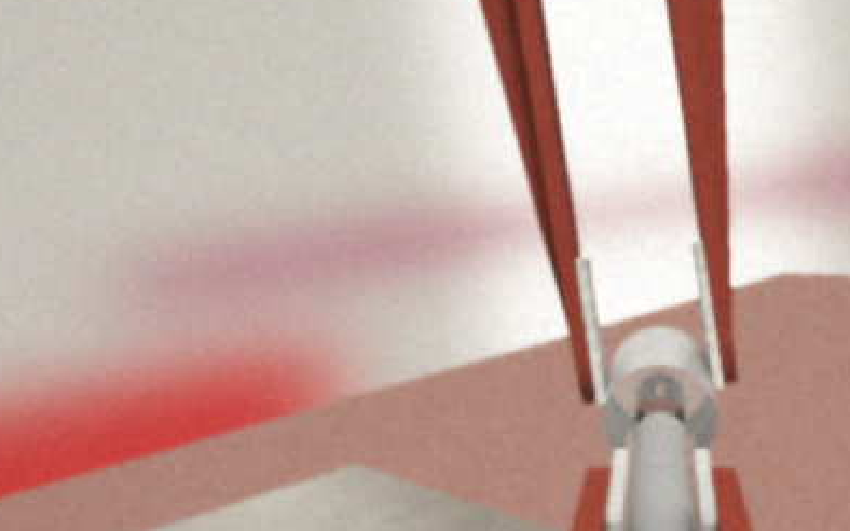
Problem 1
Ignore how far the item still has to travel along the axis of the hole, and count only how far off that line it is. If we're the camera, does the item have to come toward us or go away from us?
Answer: away from us
